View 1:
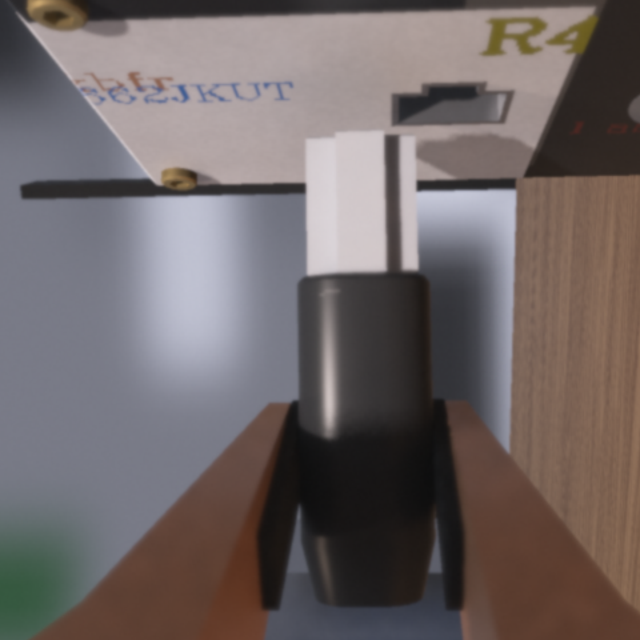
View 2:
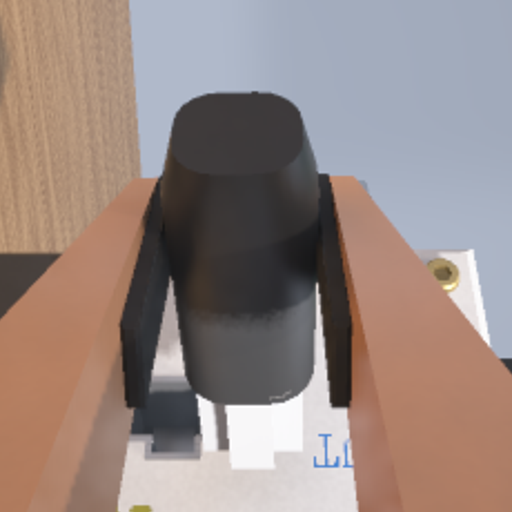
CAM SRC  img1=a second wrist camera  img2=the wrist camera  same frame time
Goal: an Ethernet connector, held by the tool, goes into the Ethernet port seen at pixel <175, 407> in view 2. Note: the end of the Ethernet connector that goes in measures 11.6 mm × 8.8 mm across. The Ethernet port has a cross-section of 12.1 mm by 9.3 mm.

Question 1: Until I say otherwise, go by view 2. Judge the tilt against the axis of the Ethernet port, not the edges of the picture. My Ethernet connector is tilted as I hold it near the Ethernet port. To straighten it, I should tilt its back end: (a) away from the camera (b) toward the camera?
b
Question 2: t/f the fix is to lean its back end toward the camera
true
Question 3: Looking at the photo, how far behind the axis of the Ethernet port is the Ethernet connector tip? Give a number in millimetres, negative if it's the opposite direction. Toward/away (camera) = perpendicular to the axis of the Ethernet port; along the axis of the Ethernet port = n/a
-6
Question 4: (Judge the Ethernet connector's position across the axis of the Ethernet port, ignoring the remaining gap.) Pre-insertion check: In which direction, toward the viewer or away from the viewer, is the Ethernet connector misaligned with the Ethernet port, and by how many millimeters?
Toward the viewer, 6 mm
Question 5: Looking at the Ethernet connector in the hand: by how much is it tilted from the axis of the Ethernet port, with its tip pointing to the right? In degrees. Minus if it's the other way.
-1.0
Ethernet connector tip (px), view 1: (361, 143)
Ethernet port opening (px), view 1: (450, 108)
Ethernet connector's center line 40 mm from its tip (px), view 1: (367, 511)
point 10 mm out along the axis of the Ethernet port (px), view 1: (452, 190)
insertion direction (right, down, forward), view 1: [-0.01, -0.98, 0.19]
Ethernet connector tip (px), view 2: (253, 425)
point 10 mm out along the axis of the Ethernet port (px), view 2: (168, 374)
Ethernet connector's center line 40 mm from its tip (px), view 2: (240, 199)
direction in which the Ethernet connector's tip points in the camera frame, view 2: [0.04, 0.76, 0.64]
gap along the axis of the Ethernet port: 6 mm
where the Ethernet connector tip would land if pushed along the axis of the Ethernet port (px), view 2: (254, 444)
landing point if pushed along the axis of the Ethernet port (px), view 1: (361, 92)
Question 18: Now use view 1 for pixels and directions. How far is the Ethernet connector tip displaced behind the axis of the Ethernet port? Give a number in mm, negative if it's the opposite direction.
-5
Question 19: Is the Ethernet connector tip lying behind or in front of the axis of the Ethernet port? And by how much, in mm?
in front, 5 mm
